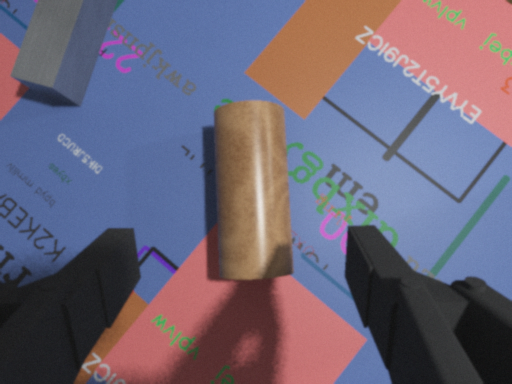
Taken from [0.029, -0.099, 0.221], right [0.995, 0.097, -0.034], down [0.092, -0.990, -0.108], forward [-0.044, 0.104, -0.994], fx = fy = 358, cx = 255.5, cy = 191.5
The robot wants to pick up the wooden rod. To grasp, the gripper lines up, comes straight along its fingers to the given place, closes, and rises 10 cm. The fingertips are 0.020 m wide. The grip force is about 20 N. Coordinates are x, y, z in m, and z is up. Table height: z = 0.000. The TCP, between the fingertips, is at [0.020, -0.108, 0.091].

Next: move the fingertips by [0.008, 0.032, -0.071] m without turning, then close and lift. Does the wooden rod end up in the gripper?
Yes

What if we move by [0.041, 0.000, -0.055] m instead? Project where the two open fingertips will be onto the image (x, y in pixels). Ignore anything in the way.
[255, 254] and [404, 253]
